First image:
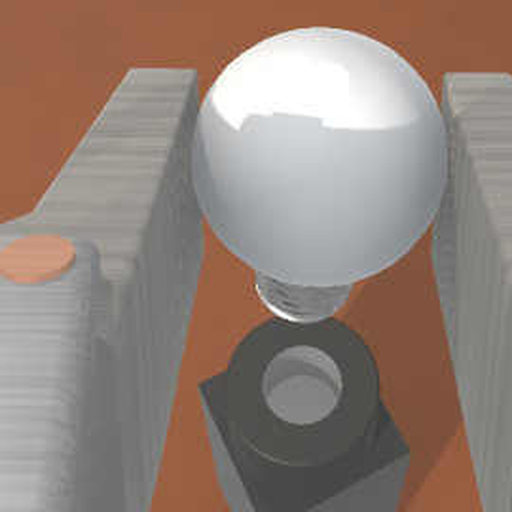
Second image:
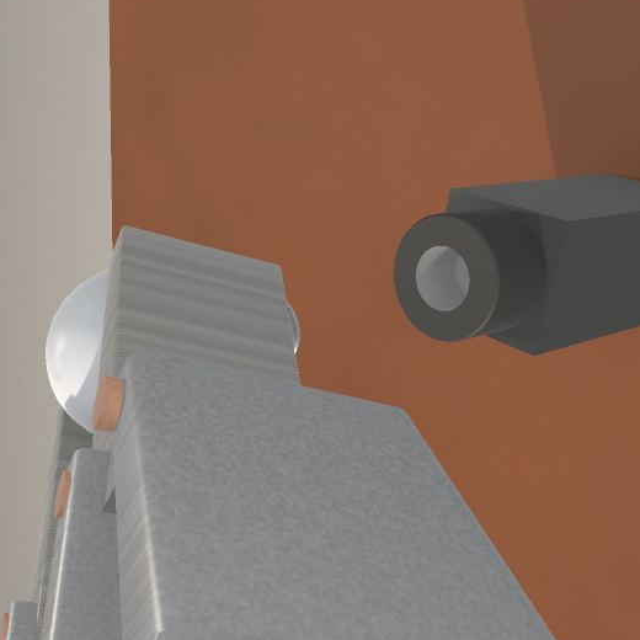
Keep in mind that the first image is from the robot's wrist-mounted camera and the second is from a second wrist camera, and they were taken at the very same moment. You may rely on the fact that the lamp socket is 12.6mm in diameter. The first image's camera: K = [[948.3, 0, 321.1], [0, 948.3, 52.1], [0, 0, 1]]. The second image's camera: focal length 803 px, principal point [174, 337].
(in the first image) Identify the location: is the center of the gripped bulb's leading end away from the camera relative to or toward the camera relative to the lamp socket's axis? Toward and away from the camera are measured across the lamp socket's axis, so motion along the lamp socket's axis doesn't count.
toward

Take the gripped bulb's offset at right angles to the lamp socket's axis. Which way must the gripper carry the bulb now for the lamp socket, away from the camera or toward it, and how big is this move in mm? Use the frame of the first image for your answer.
Away from the camera, 4 mm.

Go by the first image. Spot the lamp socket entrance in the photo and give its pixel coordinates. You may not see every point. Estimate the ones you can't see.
[302, 384]

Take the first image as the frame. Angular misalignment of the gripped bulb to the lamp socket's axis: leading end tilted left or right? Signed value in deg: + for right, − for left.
-3

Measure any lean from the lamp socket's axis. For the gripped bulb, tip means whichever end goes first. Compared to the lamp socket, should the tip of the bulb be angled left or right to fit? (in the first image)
Right.

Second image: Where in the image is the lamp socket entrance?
[441, 278]

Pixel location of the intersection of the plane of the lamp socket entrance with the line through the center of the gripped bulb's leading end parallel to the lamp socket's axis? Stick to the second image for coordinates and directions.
[456, 294]

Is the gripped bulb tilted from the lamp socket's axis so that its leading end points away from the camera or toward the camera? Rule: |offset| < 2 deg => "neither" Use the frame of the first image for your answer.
neither

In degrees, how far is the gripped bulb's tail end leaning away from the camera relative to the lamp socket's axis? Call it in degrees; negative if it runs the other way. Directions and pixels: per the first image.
-1

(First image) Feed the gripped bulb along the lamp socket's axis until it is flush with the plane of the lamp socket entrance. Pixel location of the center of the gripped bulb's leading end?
[303, 411]

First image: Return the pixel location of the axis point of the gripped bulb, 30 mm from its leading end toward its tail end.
[321, 137]

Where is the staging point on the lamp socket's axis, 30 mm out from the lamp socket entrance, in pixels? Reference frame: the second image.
[325, 299]

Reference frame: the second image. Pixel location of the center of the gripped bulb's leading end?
[276, 330]

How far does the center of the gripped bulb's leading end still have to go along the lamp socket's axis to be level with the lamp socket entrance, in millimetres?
44 mm

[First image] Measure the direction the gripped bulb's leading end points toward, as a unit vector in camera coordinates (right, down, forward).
[-0.07, 0.64, 0.77]

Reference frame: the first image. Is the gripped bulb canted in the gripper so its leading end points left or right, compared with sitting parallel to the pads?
left

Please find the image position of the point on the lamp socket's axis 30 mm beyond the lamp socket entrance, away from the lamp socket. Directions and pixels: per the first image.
[302, 298]

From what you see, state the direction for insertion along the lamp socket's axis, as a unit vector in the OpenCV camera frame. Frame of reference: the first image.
[-0.02, 0.65, 0.76]

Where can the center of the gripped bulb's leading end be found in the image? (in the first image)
[303, 278]

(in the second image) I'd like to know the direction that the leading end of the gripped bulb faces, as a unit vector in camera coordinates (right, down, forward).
[0.81, -0.13, 0.57]
